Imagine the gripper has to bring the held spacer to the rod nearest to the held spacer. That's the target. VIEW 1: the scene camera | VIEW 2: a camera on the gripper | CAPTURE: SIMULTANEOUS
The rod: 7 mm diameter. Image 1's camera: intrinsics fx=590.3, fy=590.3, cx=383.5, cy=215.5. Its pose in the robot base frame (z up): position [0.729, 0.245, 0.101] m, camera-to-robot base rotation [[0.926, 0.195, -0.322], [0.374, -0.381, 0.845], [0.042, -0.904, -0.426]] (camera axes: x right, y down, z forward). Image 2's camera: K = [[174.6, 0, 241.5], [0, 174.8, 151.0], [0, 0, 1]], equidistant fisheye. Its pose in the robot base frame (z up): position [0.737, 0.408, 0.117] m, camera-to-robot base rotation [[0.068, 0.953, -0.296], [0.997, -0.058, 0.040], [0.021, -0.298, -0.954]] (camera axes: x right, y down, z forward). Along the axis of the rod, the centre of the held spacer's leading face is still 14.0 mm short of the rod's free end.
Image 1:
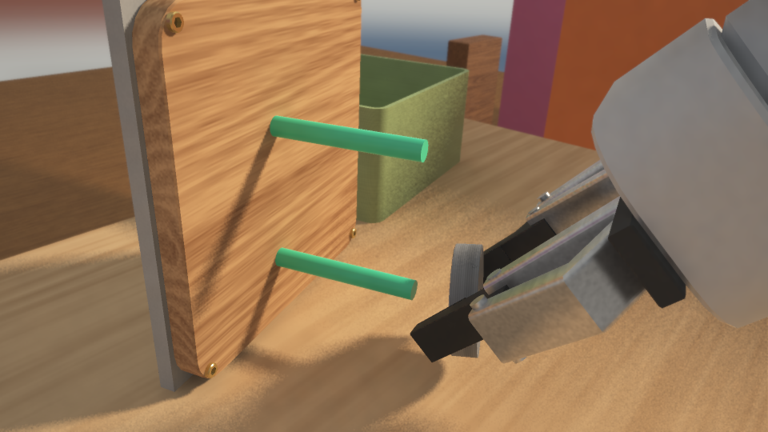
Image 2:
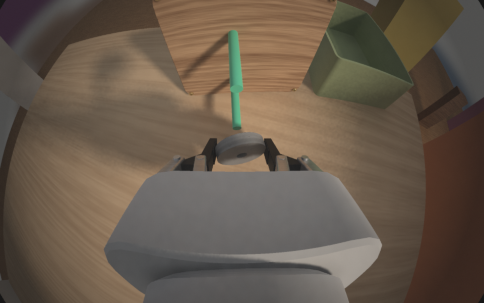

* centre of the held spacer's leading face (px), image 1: [454, 298]
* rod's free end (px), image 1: [414, 290]
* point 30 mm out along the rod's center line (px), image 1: [500, 312]
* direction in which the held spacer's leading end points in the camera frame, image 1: [-0.98, -0.03, 0.21]
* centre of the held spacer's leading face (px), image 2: [239, 145]
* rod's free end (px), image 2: [237, 128]
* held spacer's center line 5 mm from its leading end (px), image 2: [240, 150]
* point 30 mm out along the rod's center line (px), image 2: [239, 165]
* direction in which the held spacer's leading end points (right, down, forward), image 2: [-0.24, -0.89, 0.38]
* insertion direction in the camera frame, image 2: [-0.07, -0.95, 0.30]
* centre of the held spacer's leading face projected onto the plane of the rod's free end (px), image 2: [238, 128]
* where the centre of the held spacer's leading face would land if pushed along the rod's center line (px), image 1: [414, 289]
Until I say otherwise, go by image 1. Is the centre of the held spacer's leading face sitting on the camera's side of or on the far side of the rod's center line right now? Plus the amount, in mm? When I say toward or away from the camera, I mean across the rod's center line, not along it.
0.7 mm to the far side
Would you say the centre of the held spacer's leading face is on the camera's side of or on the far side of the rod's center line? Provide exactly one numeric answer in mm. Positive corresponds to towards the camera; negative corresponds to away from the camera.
-0.7
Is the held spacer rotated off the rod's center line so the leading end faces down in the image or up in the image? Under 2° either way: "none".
down
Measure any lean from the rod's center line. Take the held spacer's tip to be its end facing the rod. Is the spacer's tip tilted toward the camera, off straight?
Yes.
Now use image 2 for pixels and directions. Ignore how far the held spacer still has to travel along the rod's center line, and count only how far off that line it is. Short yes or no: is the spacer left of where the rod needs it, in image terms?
No
